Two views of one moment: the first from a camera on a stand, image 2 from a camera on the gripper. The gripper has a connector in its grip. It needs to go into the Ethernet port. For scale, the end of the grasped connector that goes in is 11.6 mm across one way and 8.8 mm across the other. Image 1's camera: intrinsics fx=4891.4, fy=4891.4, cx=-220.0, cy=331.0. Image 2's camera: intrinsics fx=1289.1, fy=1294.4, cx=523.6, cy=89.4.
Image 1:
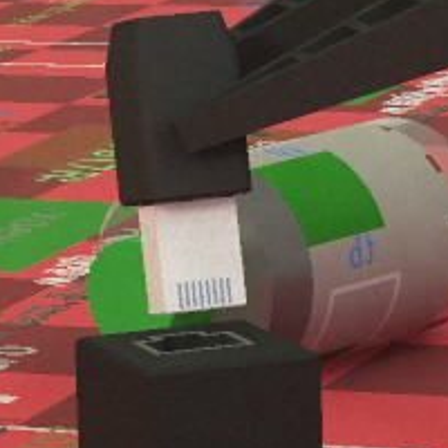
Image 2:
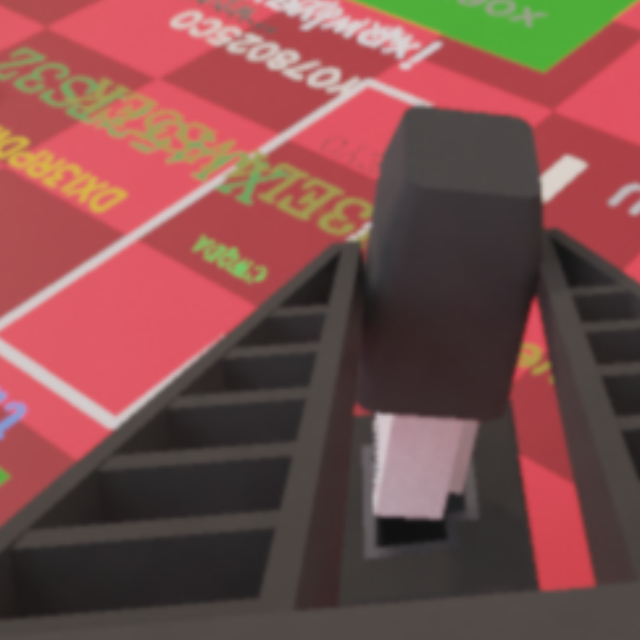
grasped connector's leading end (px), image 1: (198, 310)
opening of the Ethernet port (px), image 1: (193, 343)
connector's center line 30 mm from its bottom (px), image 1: (173, 89)
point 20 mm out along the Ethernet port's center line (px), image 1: (189, 197)
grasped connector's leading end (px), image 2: (406, 472)
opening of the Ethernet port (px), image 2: (409, 495)
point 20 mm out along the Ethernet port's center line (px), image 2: (396, 354)
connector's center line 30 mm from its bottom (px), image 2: (453, 239)
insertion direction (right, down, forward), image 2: [0.01, 0.84, 0.54]
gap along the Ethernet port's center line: 4.5 mm
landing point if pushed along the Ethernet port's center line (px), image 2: (409, 501)
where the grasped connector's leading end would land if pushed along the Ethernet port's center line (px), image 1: (199, 342)

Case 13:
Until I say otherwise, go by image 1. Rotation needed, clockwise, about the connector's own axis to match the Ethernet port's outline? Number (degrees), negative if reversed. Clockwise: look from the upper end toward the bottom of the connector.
-2

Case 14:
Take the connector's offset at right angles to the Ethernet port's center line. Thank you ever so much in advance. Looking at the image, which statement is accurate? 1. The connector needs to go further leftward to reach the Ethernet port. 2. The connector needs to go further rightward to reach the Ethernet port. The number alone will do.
1

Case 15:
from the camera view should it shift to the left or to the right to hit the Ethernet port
to the left

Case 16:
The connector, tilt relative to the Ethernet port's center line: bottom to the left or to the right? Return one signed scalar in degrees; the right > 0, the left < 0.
5

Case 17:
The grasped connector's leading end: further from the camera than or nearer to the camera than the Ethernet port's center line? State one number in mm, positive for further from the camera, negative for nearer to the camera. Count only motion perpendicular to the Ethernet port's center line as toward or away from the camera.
0.3

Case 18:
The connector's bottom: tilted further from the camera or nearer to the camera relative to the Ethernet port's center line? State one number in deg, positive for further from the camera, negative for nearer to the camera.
-11
